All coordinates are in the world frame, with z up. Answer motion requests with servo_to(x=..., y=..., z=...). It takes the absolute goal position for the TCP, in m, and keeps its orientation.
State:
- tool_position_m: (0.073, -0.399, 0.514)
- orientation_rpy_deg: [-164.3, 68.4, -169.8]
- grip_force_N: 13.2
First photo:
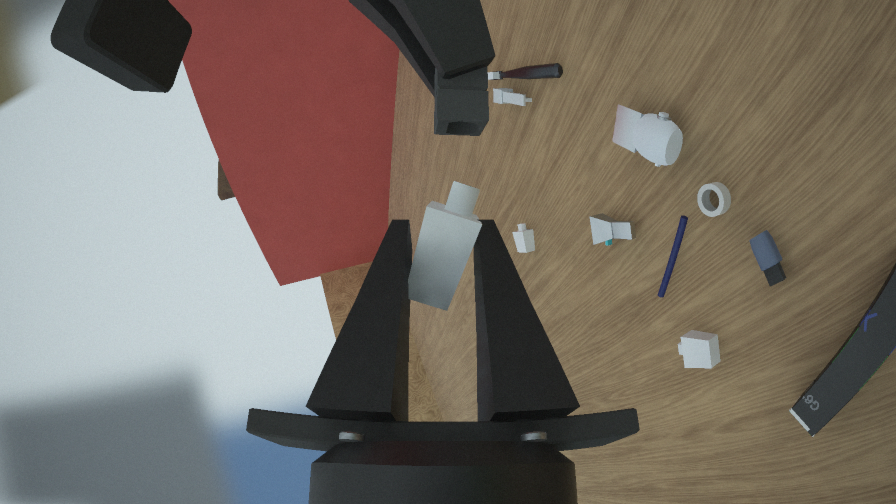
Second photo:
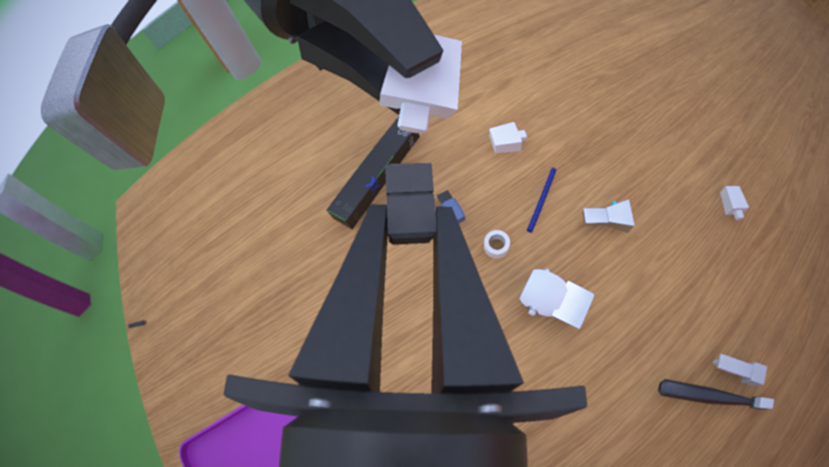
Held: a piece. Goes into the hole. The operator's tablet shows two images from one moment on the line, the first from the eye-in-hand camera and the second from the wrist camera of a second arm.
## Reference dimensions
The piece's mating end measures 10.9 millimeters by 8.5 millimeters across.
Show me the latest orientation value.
[-164.3, 68.4, -169.8]
